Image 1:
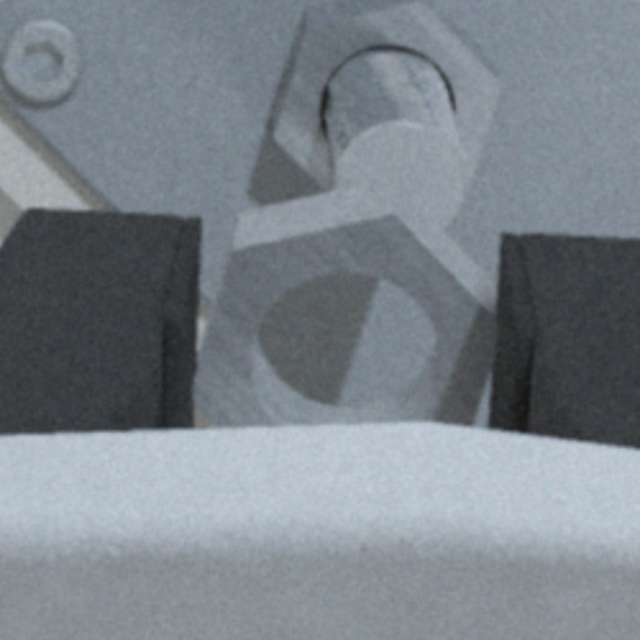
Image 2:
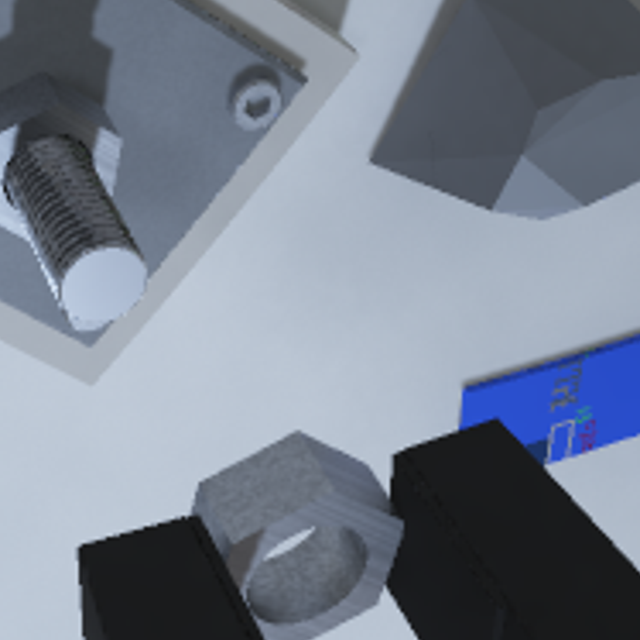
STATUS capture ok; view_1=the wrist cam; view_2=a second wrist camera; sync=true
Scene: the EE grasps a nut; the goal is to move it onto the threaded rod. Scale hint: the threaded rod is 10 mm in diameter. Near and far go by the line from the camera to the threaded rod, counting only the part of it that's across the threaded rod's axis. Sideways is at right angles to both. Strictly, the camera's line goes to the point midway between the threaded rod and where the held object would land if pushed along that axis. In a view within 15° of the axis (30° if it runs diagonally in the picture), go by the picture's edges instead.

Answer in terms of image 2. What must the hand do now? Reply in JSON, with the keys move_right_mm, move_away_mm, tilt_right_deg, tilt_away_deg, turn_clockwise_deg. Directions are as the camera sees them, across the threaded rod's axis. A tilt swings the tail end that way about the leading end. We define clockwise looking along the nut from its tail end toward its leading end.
{"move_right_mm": -4.2, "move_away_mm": -2.9, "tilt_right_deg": -2, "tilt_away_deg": -1, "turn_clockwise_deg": 0}
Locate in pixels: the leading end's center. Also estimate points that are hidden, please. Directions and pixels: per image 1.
(347, 320)
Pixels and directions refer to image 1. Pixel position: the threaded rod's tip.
(400, 187)
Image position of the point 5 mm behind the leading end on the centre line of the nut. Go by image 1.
(346, 345)
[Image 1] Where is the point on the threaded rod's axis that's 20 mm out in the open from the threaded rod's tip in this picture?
(414, 265)
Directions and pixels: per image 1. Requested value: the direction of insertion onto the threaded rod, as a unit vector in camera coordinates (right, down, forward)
[-0.05, -0.30, 0.95]
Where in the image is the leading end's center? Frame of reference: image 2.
(271, 513)
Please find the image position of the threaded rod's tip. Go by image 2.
(103, 285)
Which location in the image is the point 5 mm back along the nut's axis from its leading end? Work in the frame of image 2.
(292, 549)
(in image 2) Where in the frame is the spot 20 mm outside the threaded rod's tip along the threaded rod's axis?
(160, 400)
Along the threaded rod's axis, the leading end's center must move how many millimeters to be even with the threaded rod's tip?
37.2 mm
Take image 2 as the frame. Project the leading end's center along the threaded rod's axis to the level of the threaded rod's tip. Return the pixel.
(150, 286)
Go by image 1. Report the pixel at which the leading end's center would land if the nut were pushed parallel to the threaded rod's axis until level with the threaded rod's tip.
(333, 164)
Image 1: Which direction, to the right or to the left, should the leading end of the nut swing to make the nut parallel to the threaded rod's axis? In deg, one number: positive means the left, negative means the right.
+2
